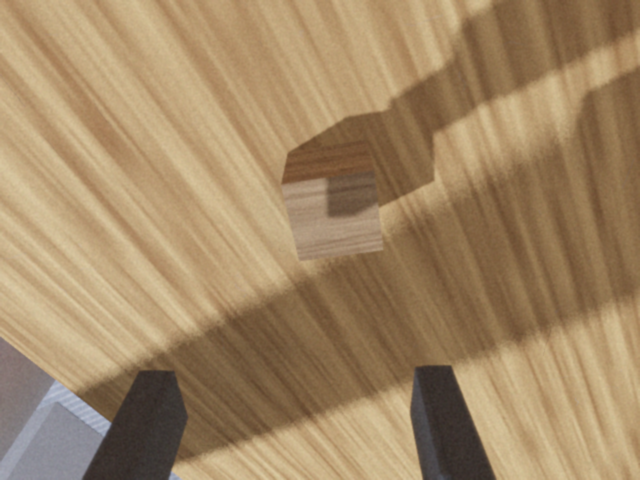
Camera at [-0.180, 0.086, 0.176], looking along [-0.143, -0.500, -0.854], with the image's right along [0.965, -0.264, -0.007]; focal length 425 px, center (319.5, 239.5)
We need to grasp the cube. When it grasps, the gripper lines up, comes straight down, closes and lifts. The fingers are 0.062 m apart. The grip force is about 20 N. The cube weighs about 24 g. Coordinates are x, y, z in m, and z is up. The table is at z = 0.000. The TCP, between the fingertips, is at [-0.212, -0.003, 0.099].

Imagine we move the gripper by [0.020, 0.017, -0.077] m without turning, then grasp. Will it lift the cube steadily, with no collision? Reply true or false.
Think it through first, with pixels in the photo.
Open fingertips: [265, 197] and [421, 193]
Their height above the table: 0.023 m
Way in: clear.
The fingers overlap it by 0.011 m from their tips.
Width at the pads: 0.034 m
Once gripped, the pads press on it head-on.
Weight: about 24 g
Center of mass: [333, 199], 0.004 m horizontally from the middle of where it's gripped
The pads can hold that.
Answer: true

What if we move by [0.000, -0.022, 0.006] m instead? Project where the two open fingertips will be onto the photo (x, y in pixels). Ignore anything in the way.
[209, 461] and [427, 458]

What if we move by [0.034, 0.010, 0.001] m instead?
[289, 346] and [543, 342]

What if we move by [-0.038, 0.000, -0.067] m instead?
[143, 277] and [291, 273]

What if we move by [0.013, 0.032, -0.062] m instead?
[226, 183] and [402, 178]
